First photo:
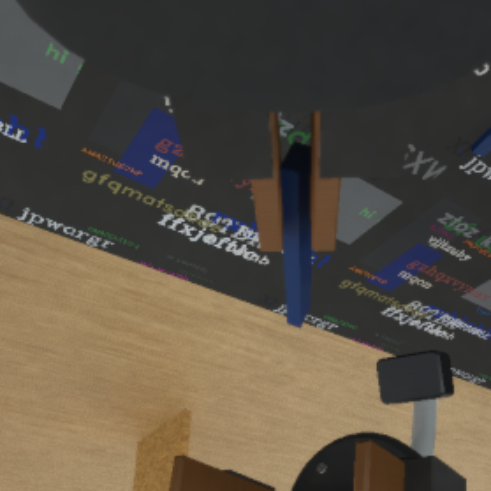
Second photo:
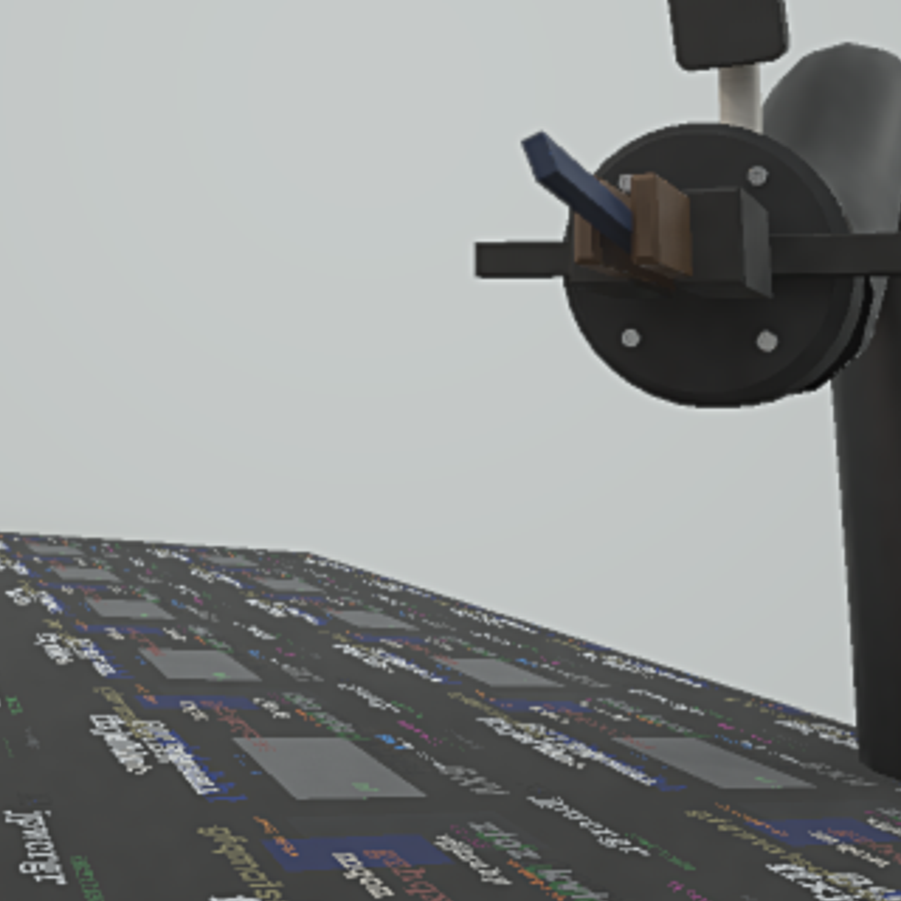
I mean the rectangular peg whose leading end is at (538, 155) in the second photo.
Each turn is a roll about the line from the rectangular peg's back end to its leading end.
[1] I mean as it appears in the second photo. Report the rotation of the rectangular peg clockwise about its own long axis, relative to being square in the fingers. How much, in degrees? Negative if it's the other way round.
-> -23
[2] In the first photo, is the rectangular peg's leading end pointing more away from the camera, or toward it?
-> Away
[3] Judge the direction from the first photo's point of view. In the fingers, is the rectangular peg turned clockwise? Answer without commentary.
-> Yes
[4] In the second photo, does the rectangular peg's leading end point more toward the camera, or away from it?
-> Toward
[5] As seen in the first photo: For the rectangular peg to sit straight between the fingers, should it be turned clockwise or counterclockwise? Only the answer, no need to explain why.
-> Counterclockwise
